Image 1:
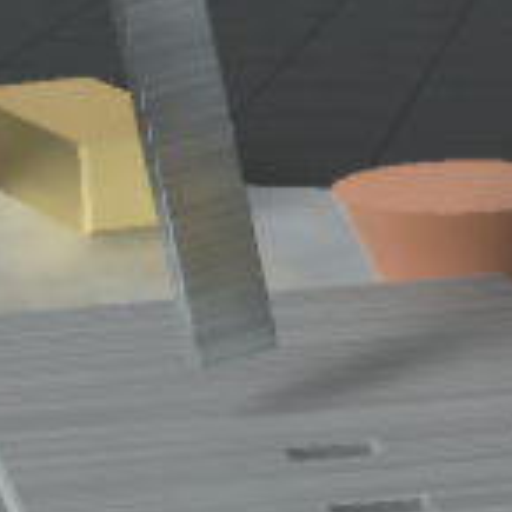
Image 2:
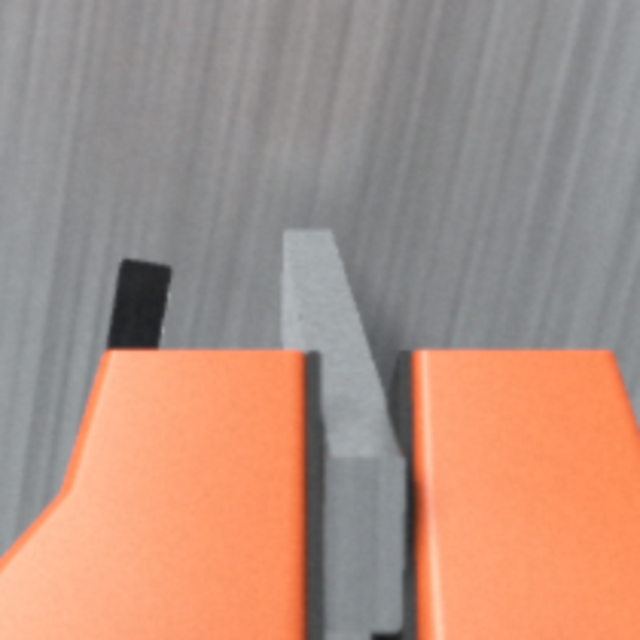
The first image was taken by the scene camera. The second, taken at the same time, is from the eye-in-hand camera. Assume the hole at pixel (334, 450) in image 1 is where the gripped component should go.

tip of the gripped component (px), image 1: (233, 355)
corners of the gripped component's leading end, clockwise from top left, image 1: (186, 363), (265, 339), (279, 347), (200, 371)
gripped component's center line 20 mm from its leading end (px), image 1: (191, 159)
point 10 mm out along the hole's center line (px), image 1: (330, 346)
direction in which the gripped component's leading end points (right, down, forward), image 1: [0.21, 0.97, 0.14]
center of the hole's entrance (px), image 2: (138, 316)
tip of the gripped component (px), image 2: (307, 287)
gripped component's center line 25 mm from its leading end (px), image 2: (322, 355)
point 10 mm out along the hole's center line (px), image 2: (131, 363)
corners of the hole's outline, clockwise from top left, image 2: (121, 258), (173, 267), (155, 373), (104, 365)
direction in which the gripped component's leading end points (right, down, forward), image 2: [0.00, -0.30, 0.95]
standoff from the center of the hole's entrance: 6.7 mm
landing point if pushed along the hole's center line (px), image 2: (305, 258)
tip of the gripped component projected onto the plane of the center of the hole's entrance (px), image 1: (236, 422)
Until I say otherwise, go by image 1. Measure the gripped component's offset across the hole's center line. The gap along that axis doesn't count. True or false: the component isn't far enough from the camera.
False
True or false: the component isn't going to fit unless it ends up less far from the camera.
True
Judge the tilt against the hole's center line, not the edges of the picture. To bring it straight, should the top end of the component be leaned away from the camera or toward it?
Lean it 2.4 degrees away from the camera.
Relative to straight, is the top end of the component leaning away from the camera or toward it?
It leans 2.4 degrees toward the camera.
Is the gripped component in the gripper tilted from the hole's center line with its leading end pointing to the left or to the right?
right
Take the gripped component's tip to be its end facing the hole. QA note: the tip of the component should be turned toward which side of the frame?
Left
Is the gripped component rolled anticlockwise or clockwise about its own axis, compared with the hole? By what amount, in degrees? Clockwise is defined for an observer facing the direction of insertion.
9.9° anticlockwise
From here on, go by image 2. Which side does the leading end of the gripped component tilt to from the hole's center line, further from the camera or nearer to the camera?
further
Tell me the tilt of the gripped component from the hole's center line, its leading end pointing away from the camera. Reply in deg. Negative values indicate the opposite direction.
9.3
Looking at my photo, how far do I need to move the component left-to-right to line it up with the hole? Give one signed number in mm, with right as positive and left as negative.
-12.7 mm
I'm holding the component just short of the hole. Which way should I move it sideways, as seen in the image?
Left.
